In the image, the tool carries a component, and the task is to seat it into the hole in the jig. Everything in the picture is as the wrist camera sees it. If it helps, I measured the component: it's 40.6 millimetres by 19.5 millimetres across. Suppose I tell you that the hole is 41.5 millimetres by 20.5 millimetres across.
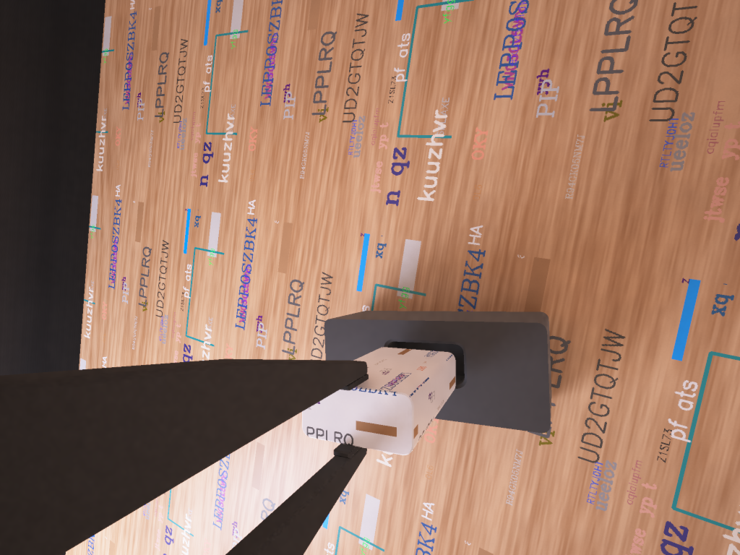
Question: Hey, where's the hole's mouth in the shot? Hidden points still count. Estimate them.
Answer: x=423, y=363
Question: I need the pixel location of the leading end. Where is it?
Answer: x=414, y=368
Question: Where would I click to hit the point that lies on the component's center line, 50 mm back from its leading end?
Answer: x=377, y=398
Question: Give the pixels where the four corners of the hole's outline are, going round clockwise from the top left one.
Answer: x=385, y=341, x=462, y=345, x=464, y=386, x=387, y=379
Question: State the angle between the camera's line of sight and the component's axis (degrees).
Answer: 21°
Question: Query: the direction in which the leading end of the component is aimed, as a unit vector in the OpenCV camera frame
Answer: [0.39, 0.00, 0.92]
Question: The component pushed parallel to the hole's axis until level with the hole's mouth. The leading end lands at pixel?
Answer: x=420, y=364
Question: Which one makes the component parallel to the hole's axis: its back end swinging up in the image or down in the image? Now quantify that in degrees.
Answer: down, 1°
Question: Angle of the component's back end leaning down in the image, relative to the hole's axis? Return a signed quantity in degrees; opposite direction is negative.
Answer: -1
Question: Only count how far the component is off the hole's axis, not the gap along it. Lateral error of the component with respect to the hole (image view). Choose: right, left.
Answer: Left
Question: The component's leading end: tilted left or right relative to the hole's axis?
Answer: left
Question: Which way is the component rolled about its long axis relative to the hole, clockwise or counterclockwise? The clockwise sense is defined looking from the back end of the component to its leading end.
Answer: clockwise
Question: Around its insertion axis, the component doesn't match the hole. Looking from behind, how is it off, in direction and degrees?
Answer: Clockwise by 2°
